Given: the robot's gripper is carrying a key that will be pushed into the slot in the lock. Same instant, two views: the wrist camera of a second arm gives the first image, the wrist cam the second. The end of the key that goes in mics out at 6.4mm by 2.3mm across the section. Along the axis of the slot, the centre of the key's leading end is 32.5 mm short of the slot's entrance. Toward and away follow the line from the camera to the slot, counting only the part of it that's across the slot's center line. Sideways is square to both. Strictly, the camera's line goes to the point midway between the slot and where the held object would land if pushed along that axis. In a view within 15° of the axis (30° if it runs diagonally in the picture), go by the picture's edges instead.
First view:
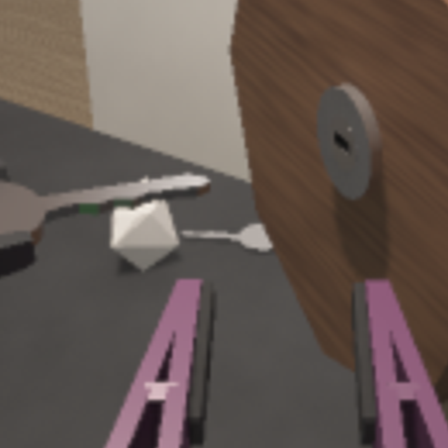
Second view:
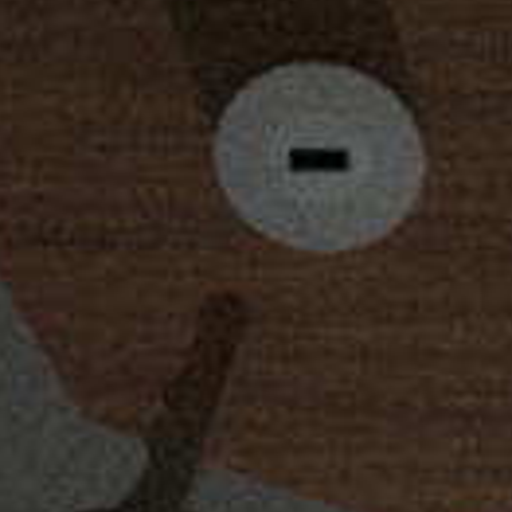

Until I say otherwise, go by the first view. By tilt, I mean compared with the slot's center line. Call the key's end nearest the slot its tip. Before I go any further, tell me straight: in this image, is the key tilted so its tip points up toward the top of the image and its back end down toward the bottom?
No
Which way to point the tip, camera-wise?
Toward the camera.
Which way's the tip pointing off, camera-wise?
Away from the camera.
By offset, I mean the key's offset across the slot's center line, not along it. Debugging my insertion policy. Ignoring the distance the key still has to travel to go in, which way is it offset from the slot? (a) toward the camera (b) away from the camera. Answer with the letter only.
a
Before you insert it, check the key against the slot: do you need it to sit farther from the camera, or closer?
Farther
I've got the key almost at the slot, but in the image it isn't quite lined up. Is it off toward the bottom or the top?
bottom
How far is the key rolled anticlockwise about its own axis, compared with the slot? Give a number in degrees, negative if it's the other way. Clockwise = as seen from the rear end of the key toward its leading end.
0
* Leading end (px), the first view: (207, 184)
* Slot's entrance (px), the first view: (342, 143)
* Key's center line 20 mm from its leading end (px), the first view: (107, 200)
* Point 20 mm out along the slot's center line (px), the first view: (256, 161)
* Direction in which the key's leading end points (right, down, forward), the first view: [0.88, -0.12, 0.45]
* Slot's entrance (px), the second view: (319, 159)
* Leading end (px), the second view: (227, 300)
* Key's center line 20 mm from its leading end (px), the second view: (179, 429)
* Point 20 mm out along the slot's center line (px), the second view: (292, 242)
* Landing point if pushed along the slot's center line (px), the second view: (280, 158)
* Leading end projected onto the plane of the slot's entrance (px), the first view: (352, 152)
